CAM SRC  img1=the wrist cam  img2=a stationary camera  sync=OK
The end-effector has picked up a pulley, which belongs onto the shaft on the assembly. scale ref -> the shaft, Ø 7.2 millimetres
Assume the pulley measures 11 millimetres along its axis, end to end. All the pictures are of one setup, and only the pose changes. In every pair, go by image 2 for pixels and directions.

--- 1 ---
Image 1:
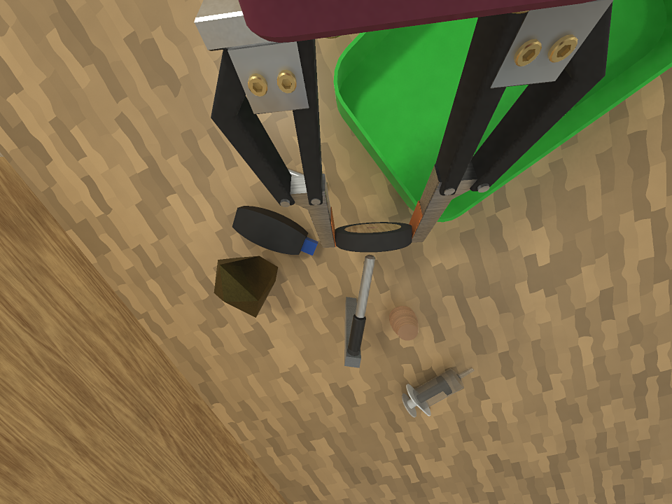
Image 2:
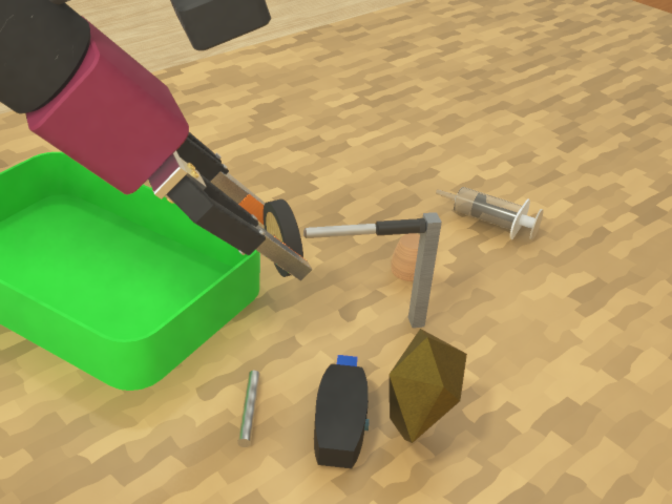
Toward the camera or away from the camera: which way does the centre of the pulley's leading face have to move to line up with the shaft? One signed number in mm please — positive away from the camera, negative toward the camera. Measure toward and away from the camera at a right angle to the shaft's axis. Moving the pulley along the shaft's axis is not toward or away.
-1.0
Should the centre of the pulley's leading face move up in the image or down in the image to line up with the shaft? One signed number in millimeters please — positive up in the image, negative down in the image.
1.3
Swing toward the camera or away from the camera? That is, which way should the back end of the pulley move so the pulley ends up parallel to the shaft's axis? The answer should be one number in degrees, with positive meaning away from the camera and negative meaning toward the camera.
7
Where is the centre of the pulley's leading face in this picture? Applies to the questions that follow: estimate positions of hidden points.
(290, 236)
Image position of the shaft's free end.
(303, 233)
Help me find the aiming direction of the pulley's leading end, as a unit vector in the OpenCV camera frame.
[0.92, -0.23, 0.31]

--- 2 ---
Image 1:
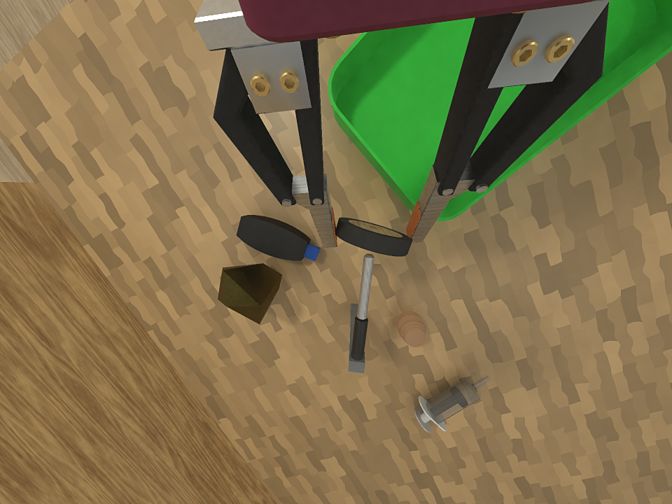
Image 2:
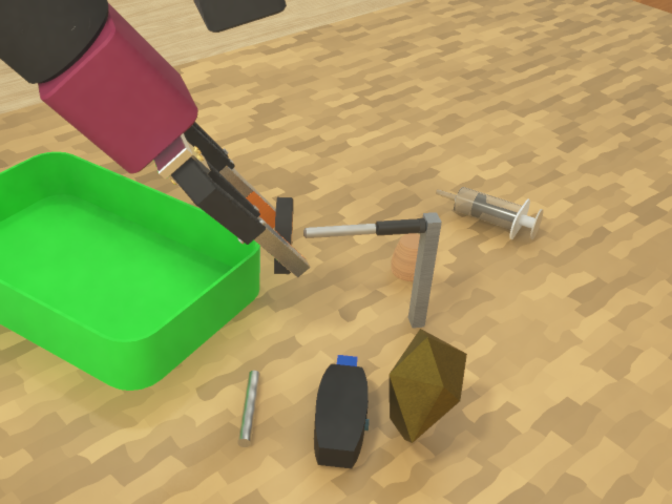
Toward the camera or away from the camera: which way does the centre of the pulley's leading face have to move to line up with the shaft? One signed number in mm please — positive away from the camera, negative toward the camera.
-0.9
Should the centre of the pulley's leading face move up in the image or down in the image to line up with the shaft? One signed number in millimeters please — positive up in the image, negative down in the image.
1.4
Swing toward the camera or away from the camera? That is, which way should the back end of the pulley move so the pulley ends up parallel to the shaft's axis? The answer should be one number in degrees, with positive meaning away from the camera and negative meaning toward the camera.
-9
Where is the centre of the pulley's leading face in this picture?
(291, 236)
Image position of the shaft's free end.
(303, 233)
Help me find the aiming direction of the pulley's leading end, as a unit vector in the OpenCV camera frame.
[1.00, 0.04, 0.05]
